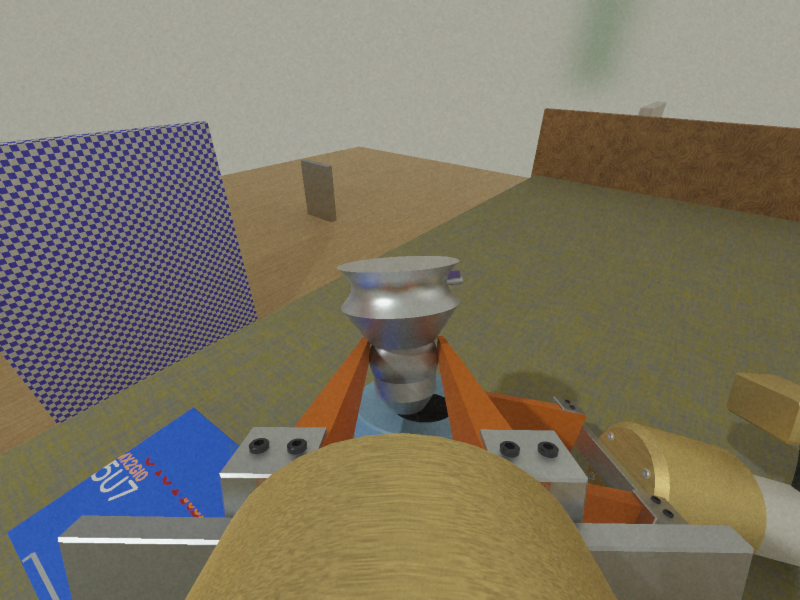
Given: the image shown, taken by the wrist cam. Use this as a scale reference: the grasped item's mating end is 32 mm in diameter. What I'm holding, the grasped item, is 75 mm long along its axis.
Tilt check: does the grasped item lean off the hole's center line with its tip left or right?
Right
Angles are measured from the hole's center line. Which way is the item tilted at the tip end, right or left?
Right
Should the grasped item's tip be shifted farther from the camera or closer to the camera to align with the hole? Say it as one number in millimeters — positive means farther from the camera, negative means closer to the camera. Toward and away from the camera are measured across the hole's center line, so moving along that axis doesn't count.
6
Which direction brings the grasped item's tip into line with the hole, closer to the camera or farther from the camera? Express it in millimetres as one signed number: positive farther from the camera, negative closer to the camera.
6
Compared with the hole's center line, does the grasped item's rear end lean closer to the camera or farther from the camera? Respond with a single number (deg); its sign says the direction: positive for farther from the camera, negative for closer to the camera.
-1
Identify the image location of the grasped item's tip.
(406, 405)
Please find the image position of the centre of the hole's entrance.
(423, 406)
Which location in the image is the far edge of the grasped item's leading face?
(407, 396)
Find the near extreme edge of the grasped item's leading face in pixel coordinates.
(406, 414)
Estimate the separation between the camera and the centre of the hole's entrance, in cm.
20.5 cm
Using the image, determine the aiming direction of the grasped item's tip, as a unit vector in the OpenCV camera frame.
[0.06, 0.97, 0.22]
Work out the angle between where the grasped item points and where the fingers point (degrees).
89 degrees
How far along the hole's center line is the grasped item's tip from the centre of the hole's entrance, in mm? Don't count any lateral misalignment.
3 mm
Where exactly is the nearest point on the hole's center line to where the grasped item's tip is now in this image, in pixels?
(423, 400)
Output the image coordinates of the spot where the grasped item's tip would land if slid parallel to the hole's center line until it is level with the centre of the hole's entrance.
(406, 411)
